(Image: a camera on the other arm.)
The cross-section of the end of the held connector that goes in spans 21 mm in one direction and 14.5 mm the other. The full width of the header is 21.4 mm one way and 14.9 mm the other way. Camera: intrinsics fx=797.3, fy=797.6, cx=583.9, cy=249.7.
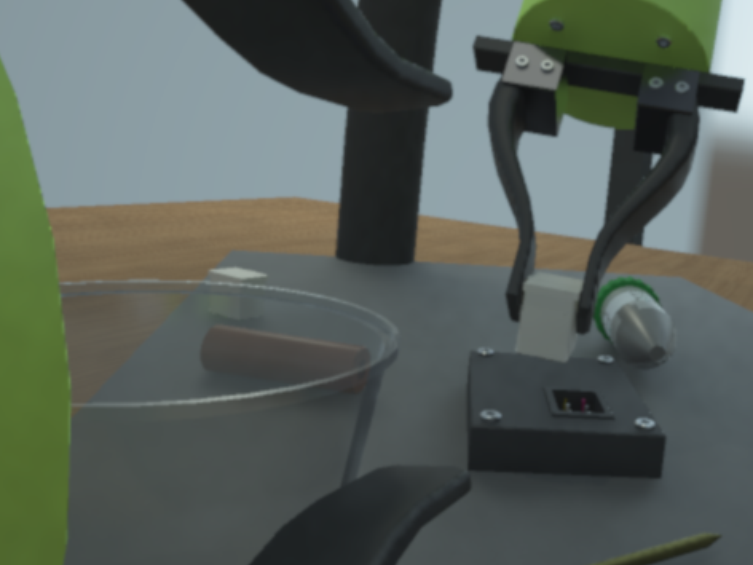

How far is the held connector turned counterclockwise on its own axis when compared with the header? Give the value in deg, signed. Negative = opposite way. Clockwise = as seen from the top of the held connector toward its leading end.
-15.0

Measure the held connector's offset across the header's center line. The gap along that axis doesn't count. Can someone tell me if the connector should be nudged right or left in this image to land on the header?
It should be nudged right.

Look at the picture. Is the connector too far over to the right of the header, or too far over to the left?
left

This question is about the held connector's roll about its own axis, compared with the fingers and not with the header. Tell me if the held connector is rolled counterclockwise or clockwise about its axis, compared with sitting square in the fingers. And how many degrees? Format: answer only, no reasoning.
Clockwise, 0.4 degrees

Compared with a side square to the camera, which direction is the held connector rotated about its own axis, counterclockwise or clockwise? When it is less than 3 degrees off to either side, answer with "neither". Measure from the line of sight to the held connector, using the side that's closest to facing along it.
Clockwise

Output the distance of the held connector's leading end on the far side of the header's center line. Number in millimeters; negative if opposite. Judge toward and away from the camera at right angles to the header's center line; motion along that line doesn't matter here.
-25.1

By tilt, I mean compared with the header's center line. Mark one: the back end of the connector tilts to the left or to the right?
right
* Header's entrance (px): (577, 400)
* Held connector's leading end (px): (546, 349)
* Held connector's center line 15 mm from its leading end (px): (554, 297)
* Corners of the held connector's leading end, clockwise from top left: (528, 336), (575, 345), (566, 363), (514, 352)
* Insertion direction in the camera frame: [-0.11, 0.99, 0.13]

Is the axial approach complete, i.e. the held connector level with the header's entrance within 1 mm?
No
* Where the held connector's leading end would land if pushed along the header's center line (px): (538, 424)
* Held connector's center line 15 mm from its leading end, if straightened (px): (551, 297)
